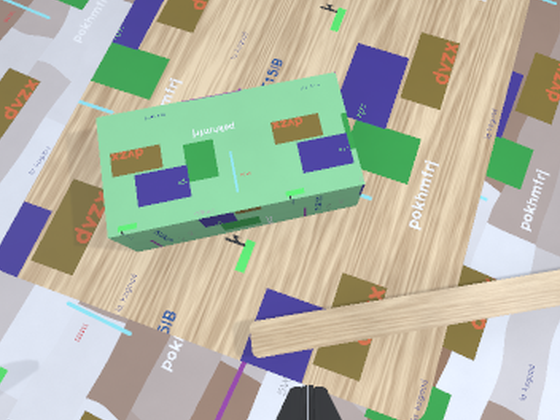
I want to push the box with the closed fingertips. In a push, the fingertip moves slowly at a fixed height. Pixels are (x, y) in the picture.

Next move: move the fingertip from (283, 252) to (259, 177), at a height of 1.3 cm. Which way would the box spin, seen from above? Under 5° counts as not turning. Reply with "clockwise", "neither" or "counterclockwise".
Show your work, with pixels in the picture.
In the picture, it goes mostly up.
The center of mass is at (234, 164). Projected to the push's height, it's at (236, 170).
The push's line passes right of the center of mass.
Pushing up, right of the center of mass, turns it counterclockwise.
Answer: counterclockwise
